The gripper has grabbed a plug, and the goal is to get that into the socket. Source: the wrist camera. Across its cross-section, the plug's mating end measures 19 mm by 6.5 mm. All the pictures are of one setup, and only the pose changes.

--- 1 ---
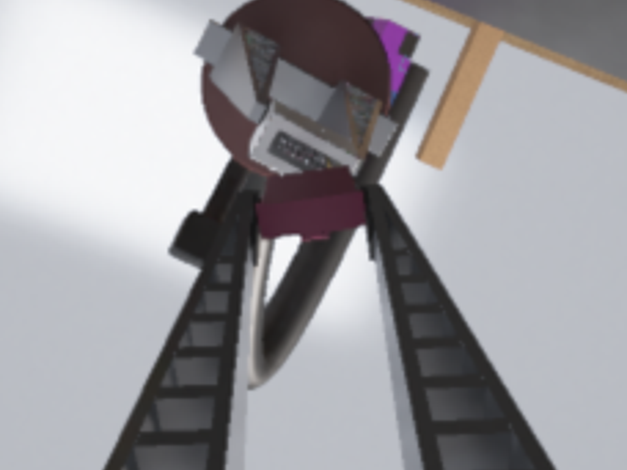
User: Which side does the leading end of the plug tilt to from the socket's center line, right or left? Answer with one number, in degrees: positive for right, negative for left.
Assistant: 2
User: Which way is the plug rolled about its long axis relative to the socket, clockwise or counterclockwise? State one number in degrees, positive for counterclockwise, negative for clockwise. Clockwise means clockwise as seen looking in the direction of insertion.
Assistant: 37
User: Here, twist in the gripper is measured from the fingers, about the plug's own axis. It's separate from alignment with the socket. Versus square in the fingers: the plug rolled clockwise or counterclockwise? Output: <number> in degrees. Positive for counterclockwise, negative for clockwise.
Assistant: 5
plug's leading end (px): [309, 183]
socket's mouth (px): [304, 157]

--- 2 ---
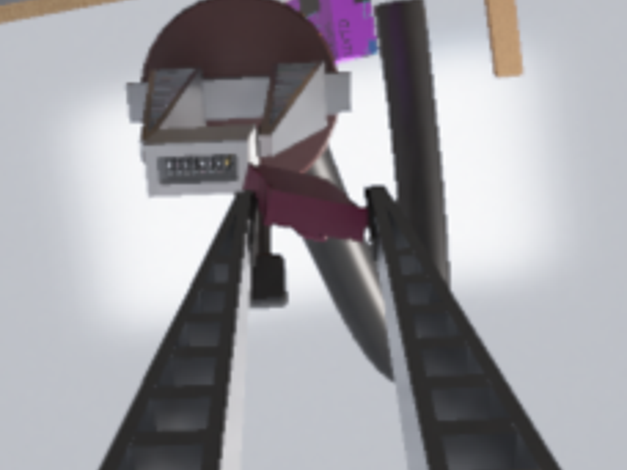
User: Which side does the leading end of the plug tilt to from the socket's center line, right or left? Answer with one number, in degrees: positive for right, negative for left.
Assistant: -15
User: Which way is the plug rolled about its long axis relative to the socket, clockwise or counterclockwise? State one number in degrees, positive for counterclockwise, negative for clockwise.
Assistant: -17
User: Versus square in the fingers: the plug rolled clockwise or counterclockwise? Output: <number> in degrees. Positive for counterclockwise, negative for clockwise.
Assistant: -17
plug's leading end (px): [284, 183]
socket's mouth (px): [197, 169]

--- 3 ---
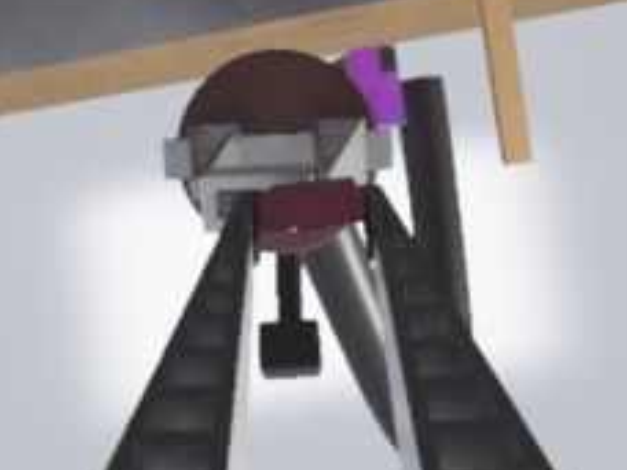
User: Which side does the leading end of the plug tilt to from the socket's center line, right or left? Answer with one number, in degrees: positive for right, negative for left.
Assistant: 1
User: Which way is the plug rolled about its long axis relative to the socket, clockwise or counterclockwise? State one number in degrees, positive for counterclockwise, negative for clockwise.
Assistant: 4
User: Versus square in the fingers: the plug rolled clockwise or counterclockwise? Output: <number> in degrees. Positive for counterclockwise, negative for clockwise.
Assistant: 4
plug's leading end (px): [313, 194]
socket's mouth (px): [257, 203]
